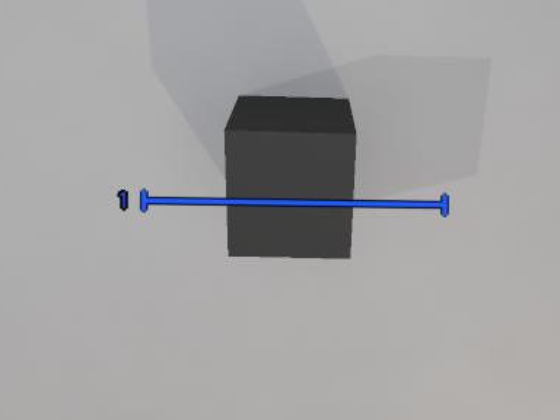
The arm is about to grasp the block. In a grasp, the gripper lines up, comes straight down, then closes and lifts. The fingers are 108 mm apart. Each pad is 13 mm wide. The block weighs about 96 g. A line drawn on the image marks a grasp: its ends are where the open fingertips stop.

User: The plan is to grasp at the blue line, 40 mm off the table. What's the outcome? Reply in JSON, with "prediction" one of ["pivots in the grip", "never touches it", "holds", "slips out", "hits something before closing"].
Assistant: {"prediction": "holds"}
